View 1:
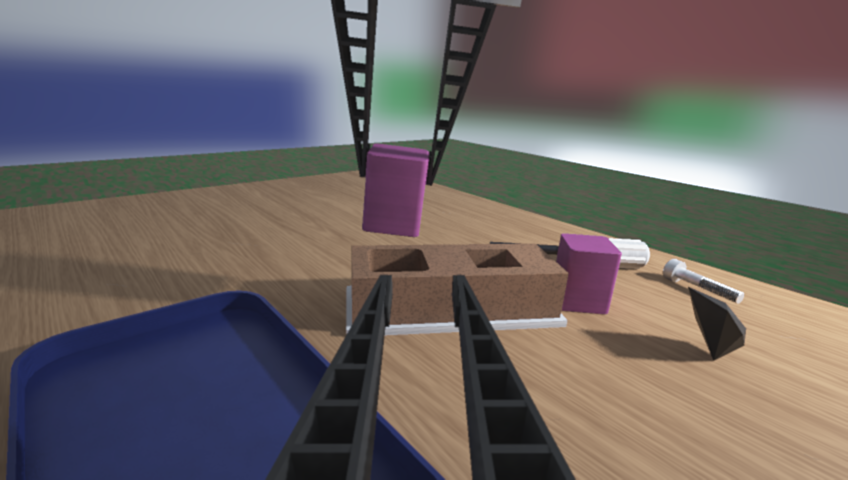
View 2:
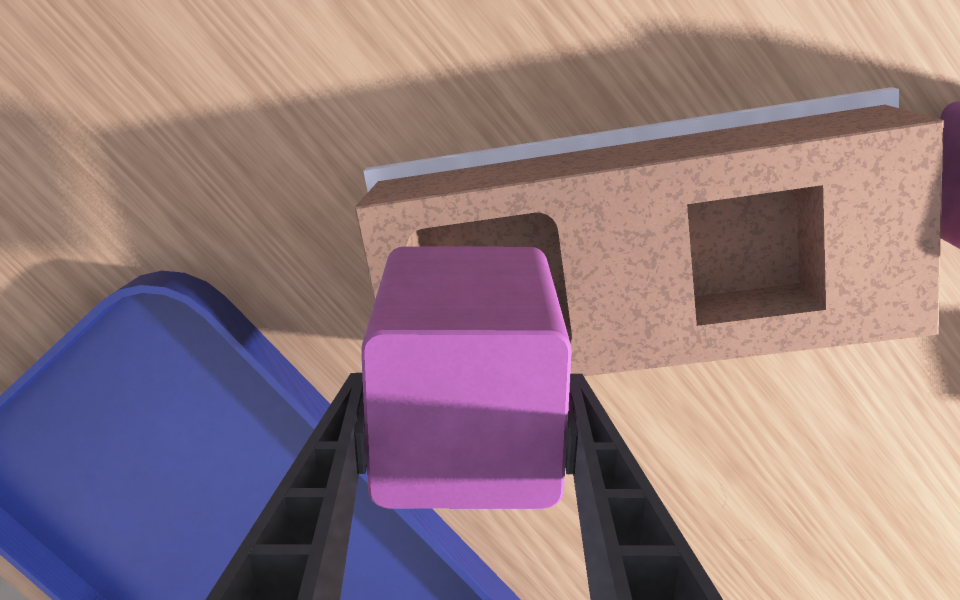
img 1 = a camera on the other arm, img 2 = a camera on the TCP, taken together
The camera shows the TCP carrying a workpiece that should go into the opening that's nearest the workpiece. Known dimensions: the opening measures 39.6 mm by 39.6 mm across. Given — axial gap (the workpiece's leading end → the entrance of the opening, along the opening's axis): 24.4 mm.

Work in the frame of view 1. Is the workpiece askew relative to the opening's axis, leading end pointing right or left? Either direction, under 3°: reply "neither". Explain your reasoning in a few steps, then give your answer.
Leading end at (392, 224)
30 mm back along its center line: (396, 181)
If it were straight, that would be at (393, 180)
The difference has a component of 3.2 px right
At about 1.56 px/mm, that's 3.2 / 1.56 = 2.1 mm
Its rear end leans asin(2.1 / 30) = 4° that way, so its leading end points left
=> left
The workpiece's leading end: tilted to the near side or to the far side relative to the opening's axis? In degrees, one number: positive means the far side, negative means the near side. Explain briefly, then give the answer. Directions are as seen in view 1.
If it were straight, the workpiece would be seen about 71° from end-on
It's seen about 69° from end-on
Its rear end leans 71 - 69 = 2° to the near side, so its leading end points to the far side
=> 2
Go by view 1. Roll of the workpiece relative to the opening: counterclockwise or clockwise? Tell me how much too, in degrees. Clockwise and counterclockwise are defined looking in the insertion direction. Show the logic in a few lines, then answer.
Across its leading end, its midline runs from (365, 221) to (418, 228)
Matched to the opening, that would run from (365, 223) to (417, 226)
So it's rolled about 10° clockwise
=> 10° clockwise
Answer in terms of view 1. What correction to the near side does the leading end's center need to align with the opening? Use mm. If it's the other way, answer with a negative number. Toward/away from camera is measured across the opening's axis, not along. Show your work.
View 1: leading end at (392, 224), opening at (397, 259)
View 2: leading end at (466, 320), opening at (490, 293)
Let g be the gap along the axis, d the offset away from view 1's camera, and s the offset to the right in view 1
s ≈ -4.2 mm
In view 1 it looks 23.1 mm out along the axis: 0.92 g + 0.4 d = 23.1
In view 2 it looks 7.0 mm out along the axis: 0.32 g - 0.93 d - 0.17 s = 7.0
Solving: g = 24.4 mm, d = 1.6 mm
=> 1.6
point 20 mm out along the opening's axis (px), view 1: (398, 232)
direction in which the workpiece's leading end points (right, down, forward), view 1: [-0.12, 0.92, 0.38]
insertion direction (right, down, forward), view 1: [-0.05, 0.94, 0.35]
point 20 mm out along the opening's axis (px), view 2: (486, 320)
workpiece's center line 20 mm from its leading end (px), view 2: (466, 356)
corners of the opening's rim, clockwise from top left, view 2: (402, 231), (555, 209), (574, 353), (429, 370)
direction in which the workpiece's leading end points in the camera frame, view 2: [0.00, -0.37, 0.93]
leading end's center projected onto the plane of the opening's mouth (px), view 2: (473, 287)
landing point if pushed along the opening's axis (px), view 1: (391, 258)
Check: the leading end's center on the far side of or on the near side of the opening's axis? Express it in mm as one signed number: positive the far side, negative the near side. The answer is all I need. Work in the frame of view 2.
-0.8
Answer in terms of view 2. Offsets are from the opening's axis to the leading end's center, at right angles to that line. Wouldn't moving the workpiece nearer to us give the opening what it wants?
No
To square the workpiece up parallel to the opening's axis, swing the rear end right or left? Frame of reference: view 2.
left
